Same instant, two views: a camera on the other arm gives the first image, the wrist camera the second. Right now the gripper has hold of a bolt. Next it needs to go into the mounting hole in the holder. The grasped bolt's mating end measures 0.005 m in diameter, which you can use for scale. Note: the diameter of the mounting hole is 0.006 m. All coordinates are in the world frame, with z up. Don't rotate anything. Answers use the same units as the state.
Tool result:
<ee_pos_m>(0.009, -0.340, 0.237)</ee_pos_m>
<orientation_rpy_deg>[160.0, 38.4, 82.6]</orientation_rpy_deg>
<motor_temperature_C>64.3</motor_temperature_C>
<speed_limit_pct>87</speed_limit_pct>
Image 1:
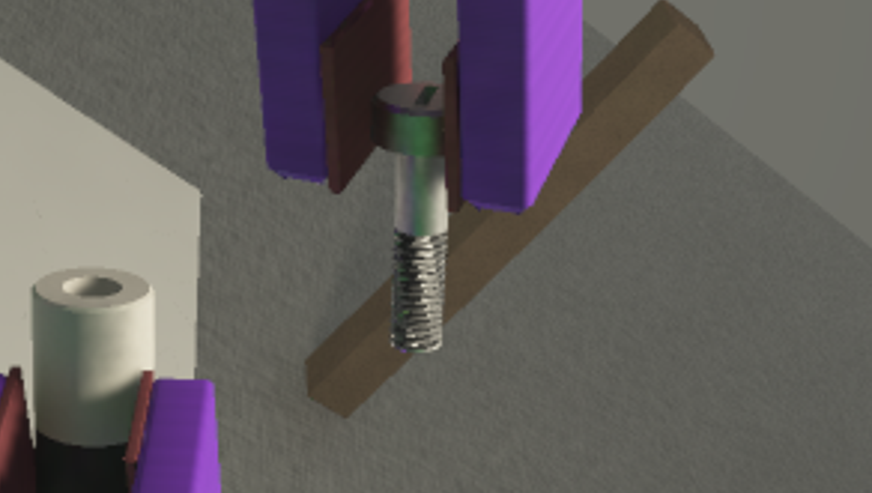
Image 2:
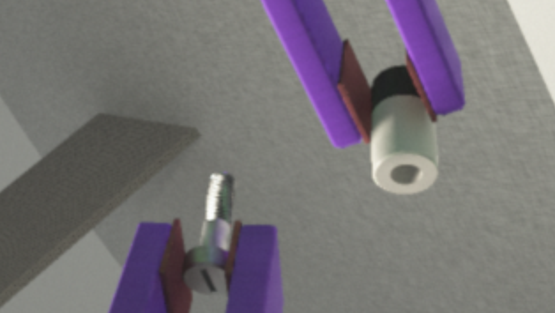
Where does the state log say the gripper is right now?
(0.009, -0.340, 0.237)
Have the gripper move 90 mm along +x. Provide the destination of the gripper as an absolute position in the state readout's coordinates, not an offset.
(0.099, -0.340, 0.237)
